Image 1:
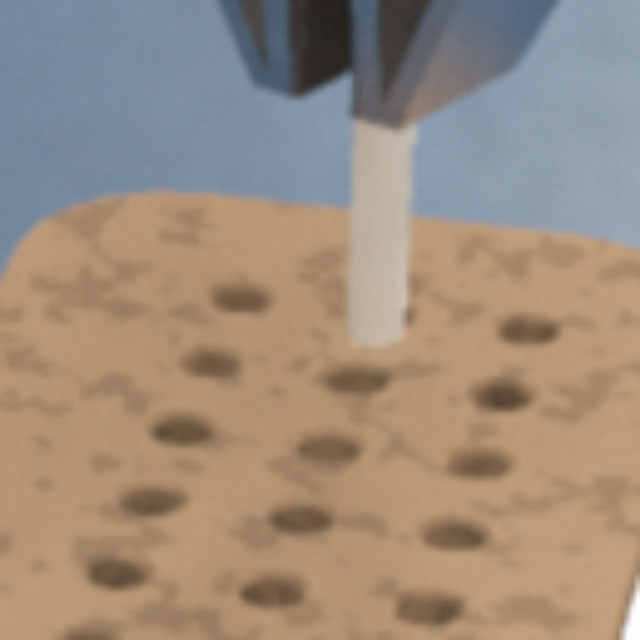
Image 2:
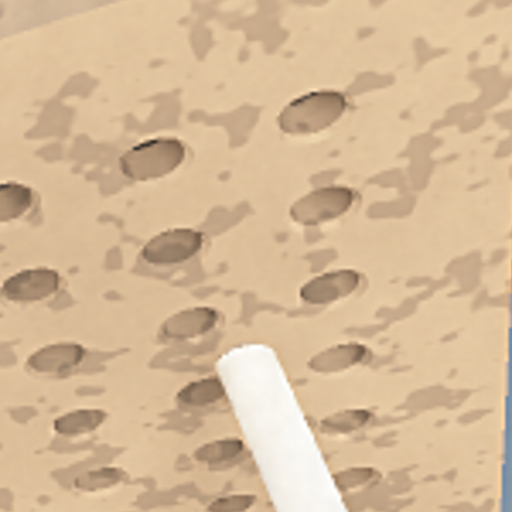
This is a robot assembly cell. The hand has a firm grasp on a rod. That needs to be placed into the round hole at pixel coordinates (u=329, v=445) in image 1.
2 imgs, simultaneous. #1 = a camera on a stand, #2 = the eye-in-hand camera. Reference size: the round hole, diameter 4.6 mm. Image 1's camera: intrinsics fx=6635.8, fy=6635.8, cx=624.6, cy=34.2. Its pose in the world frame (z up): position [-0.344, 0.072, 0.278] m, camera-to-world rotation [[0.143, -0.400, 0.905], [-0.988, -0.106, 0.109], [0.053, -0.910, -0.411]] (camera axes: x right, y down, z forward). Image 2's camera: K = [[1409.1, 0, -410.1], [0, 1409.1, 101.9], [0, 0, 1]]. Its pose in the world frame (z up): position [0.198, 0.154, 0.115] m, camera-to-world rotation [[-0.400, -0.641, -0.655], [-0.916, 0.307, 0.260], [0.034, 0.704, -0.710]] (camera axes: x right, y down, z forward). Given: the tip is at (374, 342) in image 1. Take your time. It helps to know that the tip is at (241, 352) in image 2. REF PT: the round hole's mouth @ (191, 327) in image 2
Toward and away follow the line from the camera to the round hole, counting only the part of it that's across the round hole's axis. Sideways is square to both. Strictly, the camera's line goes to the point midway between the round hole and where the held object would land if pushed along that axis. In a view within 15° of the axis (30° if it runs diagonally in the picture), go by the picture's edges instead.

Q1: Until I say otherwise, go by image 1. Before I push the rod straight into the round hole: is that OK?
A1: Not yet. Shift the rod 3.1 mm left and 4.5 mm closer to the camera. Then push it straight in.
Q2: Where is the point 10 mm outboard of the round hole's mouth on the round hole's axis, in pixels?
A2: (334, 325)
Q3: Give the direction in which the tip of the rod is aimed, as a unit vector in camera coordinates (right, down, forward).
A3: [-0.05, 0.90, 0.43]
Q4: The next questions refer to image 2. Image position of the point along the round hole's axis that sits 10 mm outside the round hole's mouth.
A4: (234, 431)
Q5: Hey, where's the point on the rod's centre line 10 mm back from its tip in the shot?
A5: (291, 467)
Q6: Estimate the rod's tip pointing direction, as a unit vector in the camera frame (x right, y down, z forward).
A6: [-0.05, -0.72, 0.70]
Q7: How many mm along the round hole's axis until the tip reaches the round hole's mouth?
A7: 6.4 mm
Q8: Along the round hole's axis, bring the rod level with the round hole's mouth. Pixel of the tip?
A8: (212, 287)
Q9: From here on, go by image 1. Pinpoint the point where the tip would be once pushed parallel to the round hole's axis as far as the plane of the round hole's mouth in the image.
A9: (371, 418)
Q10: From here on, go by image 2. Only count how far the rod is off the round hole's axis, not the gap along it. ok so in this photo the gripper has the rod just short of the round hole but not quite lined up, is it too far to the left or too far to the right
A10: too far to the right
